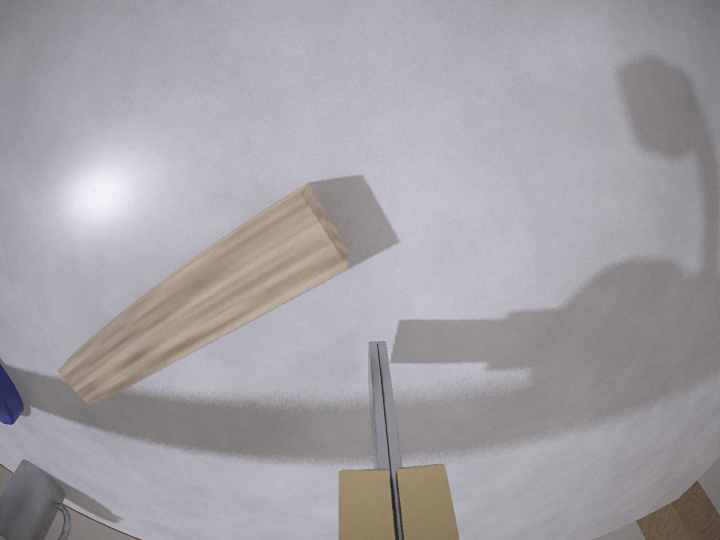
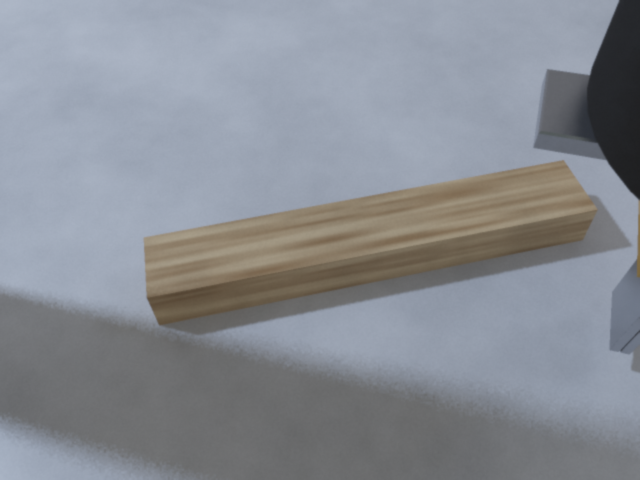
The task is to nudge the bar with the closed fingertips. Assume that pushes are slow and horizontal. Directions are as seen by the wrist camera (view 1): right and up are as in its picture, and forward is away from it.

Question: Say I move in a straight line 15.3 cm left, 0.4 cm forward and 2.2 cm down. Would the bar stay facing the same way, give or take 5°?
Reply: No
